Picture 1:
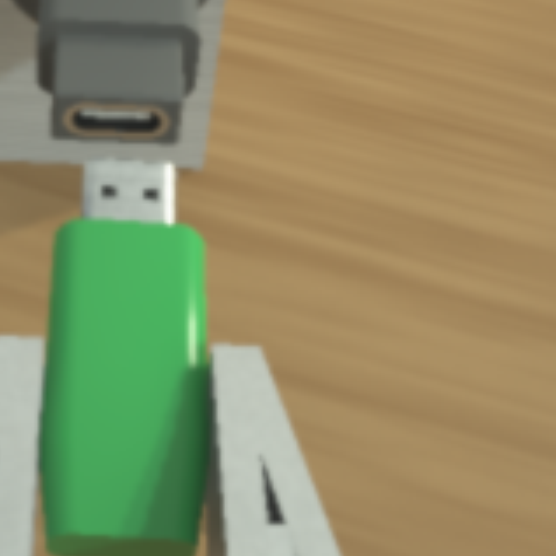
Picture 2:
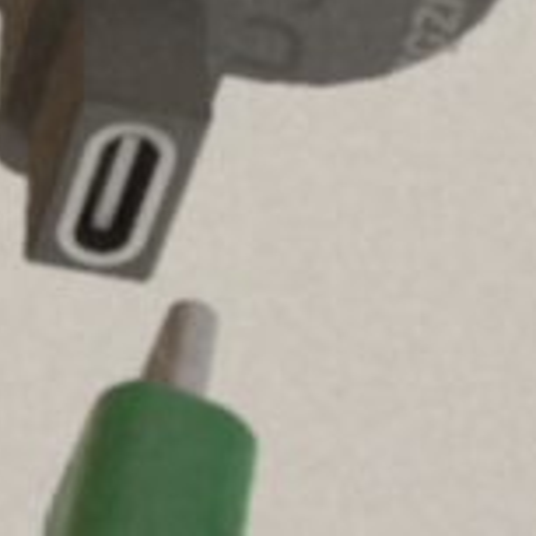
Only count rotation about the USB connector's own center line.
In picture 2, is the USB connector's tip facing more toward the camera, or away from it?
away

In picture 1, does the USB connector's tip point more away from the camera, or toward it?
away

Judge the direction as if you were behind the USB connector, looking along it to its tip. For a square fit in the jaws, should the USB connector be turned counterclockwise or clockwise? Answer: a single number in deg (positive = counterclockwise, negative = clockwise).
2
